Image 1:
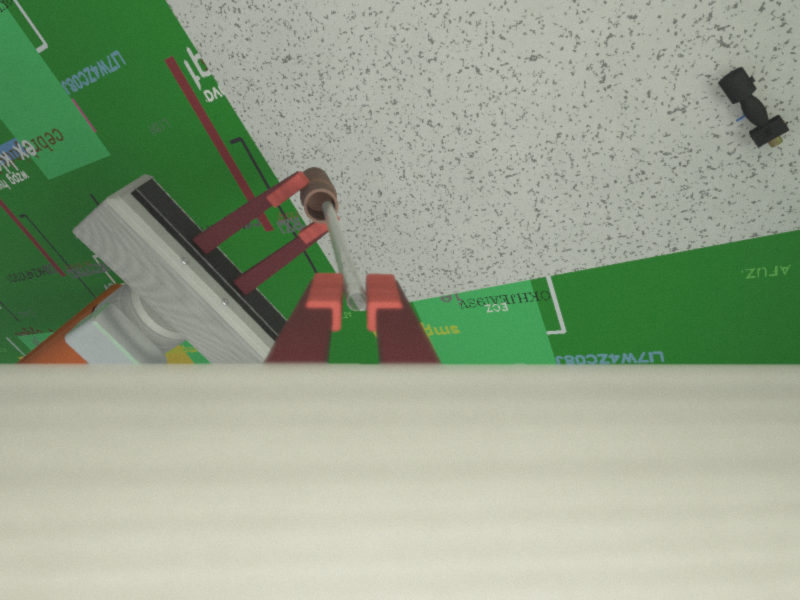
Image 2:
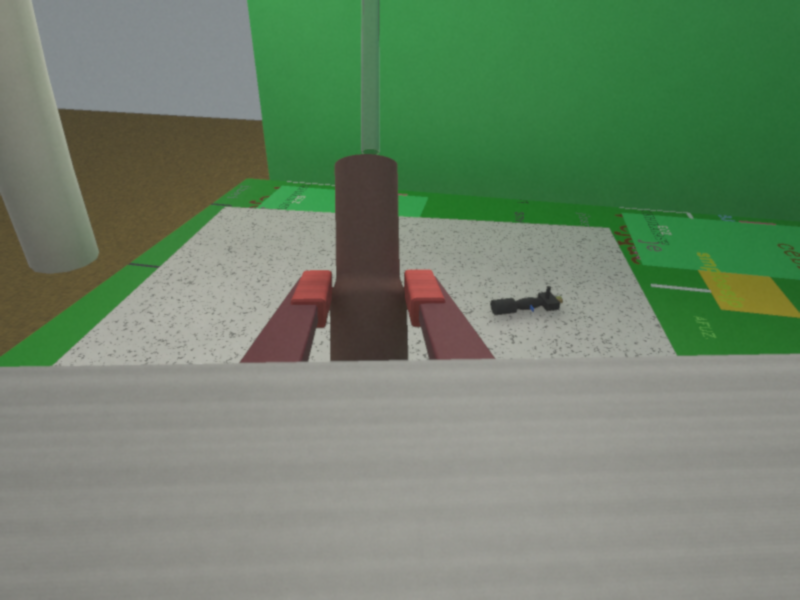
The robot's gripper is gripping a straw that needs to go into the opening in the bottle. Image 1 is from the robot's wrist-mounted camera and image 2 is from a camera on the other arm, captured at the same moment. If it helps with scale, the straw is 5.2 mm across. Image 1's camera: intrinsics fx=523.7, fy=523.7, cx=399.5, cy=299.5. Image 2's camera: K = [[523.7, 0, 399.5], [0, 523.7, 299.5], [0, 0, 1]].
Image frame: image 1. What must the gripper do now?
It's lined up and straight, so guide it straight in.
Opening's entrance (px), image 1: [321, 206]
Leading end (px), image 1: [327, 206]
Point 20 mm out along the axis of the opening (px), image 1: [322, 212]
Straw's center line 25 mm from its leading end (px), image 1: [330, 215]
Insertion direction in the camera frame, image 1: [-0.18, -0.31, 0.93]
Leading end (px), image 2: [370, 151]
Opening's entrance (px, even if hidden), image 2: [366, 165]
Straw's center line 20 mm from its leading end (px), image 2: [370, 84]
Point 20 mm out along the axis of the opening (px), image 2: [365, 96]
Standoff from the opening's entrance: 0.005 m
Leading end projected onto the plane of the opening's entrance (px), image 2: [370, 169]
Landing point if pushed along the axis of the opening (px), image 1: [326, 204]

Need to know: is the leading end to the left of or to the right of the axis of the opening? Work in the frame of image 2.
Right

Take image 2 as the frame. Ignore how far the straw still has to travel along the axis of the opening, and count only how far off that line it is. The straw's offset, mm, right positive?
1 mm
